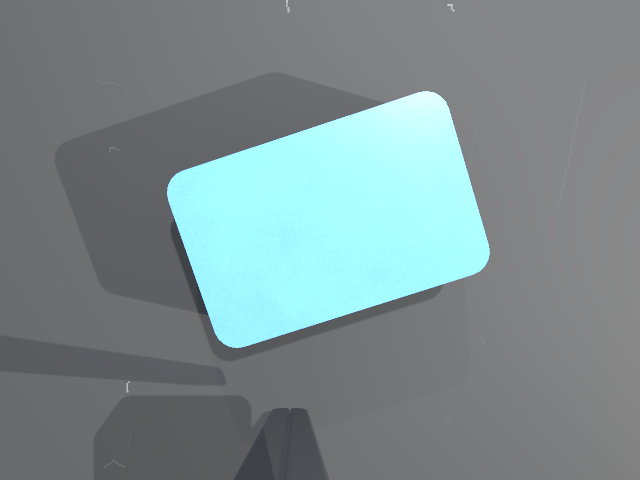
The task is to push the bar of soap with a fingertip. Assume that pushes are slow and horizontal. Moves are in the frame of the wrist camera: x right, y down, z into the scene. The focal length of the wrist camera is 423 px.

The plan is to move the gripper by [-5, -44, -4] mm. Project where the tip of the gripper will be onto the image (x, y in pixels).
[273, 270]

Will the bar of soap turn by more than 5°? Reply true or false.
true

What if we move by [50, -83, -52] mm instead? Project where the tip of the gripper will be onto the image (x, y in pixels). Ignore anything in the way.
[544, 80]

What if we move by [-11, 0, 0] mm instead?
[254, 414]

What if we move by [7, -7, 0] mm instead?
[314, 390]
